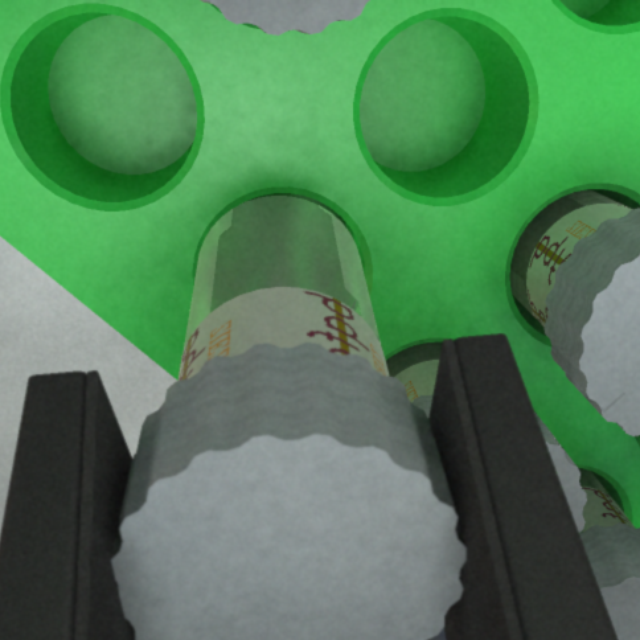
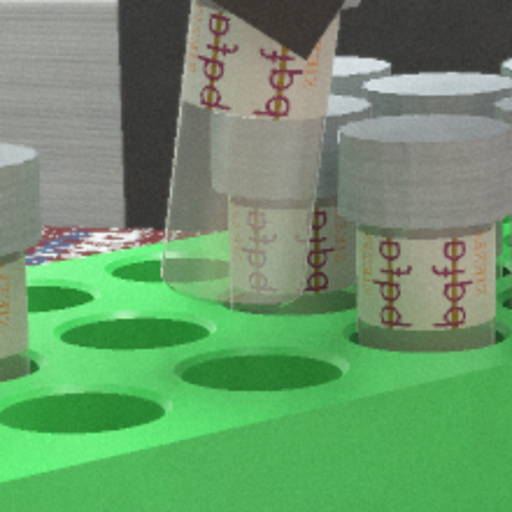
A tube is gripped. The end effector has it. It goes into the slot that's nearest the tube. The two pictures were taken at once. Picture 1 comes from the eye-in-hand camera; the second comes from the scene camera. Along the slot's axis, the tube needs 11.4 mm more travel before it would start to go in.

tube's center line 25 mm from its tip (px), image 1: (284, 374)
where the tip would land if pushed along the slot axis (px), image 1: (276, 249)
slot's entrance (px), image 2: (261, 368)
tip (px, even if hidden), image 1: (280, 271)
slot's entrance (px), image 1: (283, 277)
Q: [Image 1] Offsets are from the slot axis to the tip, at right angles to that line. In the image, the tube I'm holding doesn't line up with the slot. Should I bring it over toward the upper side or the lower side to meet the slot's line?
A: lower
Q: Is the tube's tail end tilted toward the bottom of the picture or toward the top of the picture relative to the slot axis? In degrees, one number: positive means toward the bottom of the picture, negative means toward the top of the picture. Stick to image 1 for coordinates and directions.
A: +8
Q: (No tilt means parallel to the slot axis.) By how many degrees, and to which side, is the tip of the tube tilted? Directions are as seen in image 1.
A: 2° to the right
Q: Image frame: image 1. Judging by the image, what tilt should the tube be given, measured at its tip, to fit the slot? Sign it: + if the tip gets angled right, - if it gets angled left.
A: -2°
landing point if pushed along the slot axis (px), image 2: (232, 369)
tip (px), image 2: (230, 289)
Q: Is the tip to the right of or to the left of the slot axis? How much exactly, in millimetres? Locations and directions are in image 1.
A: 0.8 mm left
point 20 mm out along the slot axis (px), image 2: (258, 226)
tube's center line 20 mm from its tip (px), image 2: (248, 148)
